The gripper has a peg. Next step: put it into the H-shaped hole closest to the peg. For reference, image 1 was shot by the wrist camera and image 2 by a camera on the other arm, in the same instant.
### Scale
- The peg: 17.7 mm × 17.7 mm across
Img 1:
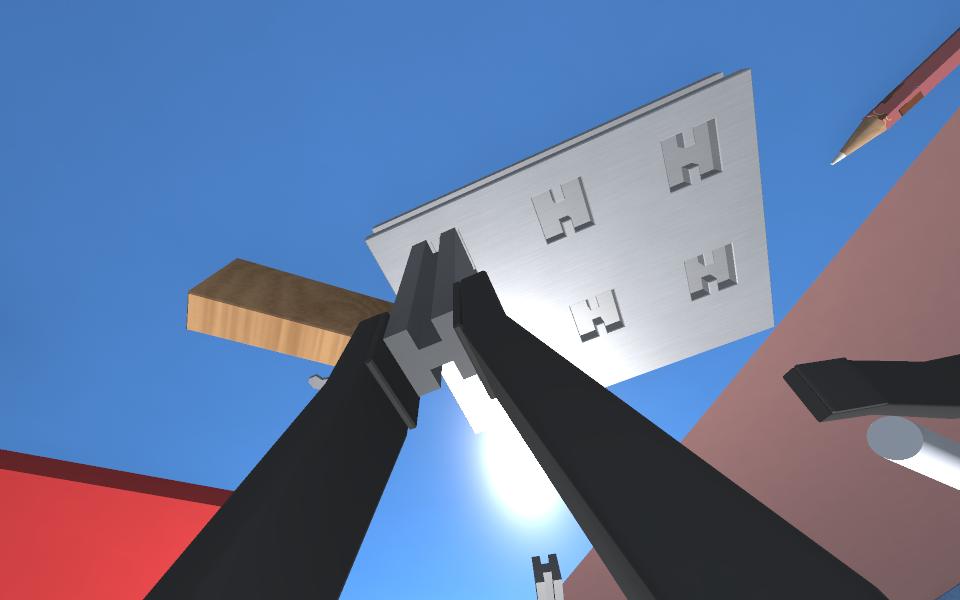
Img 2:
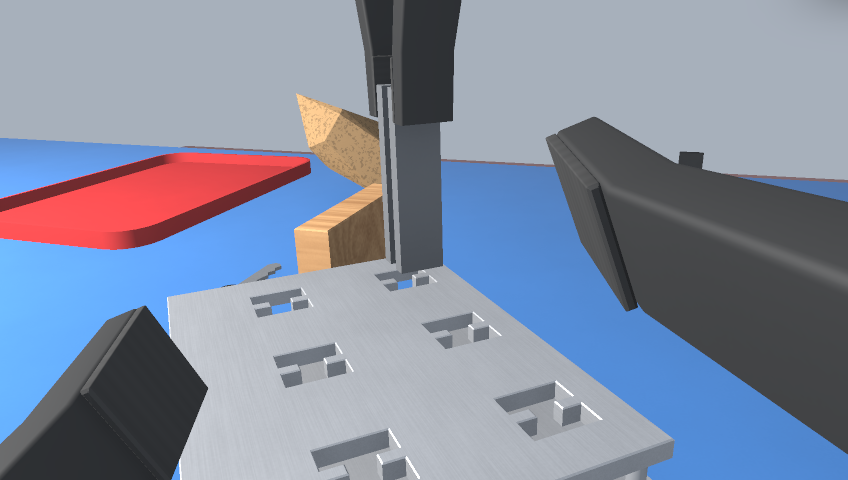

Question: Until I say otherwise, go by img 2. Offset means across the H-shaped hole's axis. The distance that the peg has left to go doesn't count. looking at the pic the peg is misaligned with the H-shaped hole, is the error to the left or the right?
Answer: to the right

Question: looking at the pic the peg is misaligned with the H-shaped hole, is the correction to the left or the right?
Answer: to the left

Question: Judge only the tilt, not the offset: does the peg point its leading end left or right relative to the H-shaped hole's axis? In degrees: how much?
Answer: 0 degrees

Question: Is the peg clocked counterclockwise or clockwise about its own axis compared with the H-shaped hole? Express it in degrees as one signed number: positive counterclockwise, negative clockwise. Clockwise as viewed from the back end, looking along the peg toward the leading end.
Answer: 0

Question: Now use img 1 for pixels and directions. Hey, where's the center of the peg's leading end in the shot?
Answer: (443, 257)

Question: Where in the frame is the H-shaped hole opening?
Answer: (445, 261)

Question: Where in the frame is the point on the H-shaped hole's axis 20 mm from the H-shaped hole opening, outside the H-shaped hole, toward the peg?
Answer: (444, 280)

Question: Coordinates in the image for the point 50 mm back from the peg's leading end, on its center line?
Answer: (439, 316)

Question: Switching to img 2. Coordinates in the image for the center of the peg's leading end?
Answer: (414, 262)

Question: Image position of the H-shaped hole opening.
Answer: (404, 277)

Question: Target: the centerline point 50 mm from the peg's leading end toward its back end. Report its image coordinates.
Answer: (409, 139)

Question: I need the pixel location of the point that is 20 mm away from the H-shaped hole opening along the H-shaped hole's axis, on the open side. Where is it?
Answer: (402, 231)

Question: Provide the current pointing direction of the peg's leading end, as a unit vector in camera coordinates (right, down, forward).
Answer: [0.03, 0.94, 0.33]

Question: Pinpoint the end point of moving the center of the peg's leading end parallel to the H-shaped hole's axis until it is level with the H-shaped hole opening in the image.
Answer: (414, 277)

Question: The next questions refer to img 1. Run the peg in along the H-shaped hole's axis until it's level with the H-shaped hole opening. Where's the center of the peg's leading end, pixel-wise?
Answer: (443, 252)

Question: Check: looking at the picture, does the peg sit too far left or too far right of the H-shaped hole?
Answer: Too far left

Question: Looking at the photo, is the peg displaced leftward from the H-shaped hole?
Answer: Yes
